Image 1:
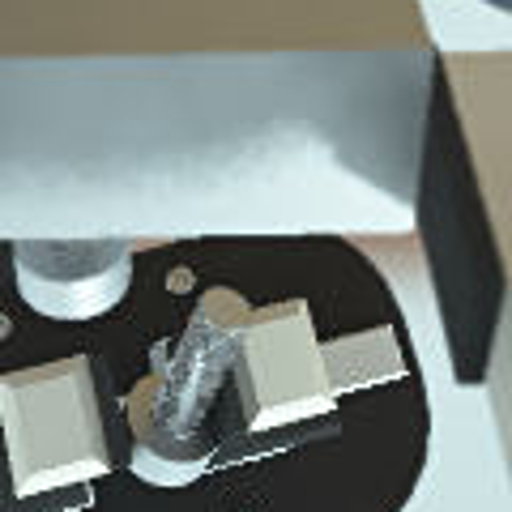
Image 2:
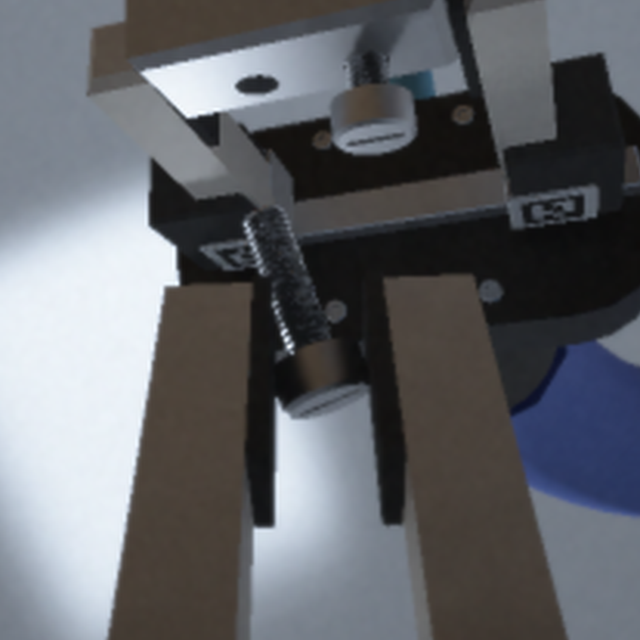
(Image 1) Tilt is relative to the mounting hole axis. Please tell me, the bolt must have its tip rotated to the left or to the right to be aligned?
To the left.
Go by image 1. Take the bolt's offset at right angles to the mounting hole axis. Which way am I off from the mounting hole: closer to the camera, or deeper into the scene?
Deeper into the scene.
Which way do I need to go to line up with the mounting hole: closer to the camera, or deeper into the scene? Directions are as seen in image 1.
Closer to the camera.
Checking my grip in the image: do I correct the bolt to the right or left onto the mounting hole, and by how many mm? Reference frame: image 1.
Right, 1.1 mm
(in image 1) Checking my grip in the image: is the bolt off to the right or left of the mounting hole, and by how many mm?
Left, 1.1 mm
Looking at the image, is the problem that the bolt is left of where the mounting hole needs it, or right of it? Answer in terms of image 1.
It's left of it.
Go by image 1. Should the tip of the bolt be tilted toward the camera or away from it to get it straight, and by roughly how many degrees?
Away from the camera, 2°
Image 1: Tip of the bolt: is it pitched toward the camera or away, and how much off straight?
Toward, 2°
